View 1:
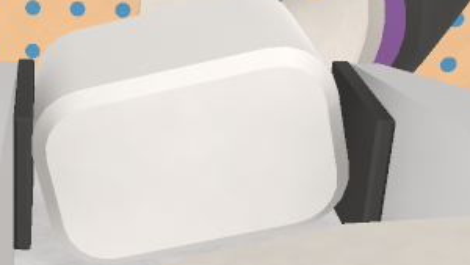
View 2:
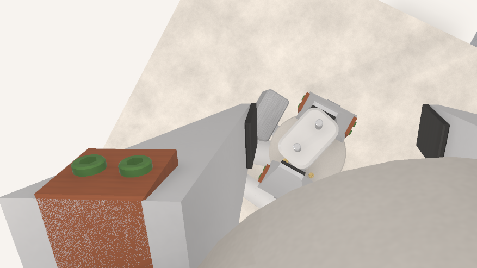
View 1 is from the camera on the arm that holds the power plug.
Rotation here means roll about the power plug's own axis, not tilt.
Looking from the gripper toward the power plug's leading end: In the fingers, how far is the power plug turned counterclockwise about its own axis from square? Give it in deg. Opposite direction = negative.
+14
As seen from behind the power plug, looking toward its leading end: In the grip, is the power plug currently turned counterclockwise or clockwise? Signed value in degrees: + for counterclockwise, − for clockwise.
+14
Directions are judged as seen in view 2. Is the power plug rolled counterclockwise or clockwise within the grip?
Clockwise
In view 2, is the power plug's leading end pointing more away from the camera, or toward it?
Toward
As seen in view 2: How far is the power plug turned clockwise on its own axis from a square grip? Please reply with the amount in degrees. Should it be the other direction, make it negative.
+14
